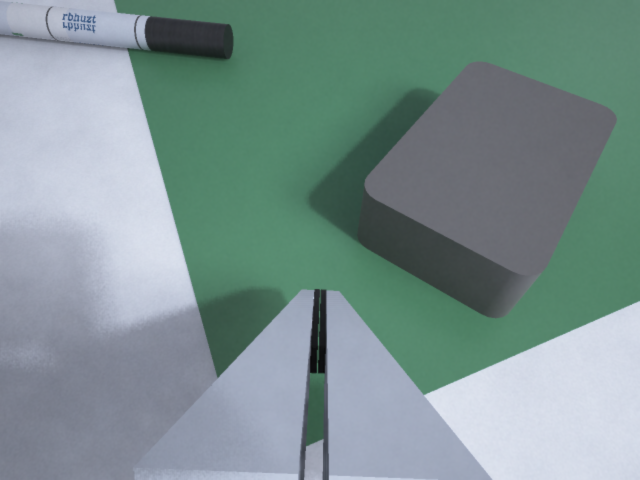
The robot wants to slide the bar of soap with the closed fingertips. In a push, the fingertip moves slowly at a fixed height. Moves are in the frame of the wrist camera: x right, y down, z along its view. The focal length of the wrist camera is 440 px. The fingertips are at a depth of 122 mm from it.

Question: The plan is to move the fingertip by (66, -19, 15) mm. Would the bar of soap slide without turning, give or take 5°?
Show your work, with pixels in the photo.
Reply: The push goes from (320, 300) to (533, 231).
In the photo, it goes mostly right.
The center of mass is at (486, 174). Projected to the push's height, it's at (494, 157).
The push's line passes below the center of mass.
Pushing right, below the center of mass, turns it counterclockwise.
Answer: No

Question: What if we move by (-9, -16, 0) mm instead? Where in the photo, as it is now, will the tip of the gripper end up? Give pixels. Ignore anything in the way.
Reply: (288, 243)

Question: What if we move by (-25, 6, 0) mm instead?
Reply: (230, 322)

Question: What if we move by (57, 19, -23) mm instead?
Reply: (574, 401)

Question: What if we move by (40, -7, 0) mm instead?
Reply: (464, 273)
